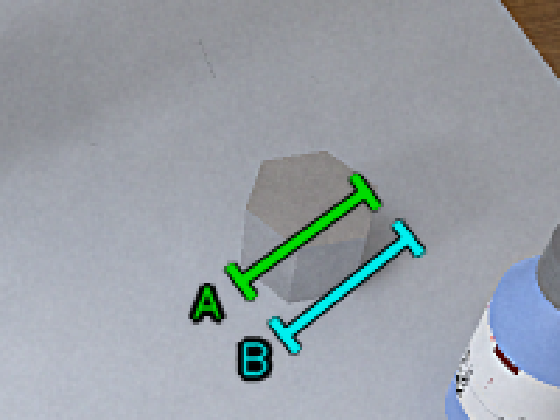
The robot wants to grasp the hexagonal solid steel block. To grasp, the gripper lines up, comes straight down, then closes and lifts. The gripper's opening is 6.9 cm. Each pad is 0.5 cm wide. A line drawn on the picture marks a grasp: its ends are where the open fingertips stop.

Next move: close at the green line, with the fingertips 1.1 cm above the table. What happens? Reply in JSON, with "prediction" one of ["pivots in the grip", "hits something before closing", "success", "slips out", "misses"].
{"prediction": "success"}
